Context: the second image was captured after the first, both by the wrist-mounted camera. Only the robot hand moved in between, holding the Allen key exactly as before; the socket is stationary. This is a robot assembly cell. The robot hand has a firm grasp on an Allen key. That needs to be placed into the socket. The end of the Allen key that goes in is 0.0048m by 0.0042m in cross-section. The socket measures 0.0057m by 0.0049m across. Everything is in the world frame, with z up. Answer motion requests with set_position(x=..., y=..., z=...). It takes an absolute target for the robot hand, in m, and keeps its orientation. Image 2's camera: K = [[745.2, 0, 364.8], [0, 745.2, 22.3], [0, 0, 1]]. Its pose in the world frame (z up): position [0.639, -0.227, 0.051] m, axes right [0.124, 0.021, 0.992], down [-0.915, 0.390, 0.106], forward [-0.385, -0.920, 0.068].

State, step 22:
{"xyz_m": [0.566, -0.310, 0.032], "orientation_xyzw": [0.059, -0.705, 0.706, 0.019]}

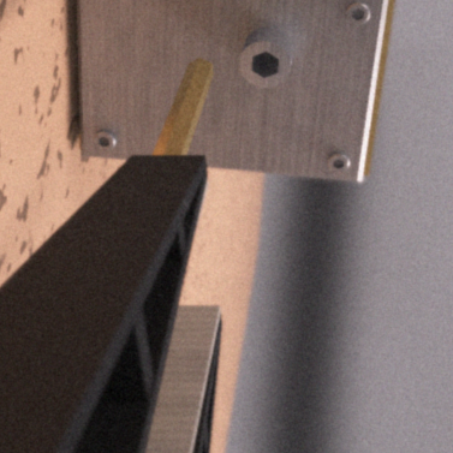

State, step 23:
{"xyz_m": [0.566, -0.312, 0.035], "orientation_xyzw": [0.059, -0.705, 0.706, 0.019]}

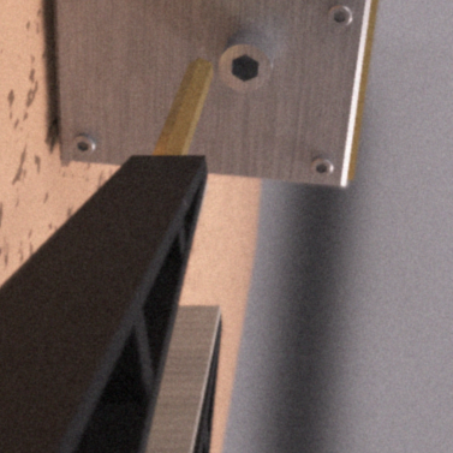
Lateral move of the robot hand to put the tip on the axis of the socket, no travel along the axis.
set_position(x=0.566, y=-0.312, z=0.043)

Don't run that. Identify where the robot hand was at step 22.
[0.566, -0.310, 0.032]
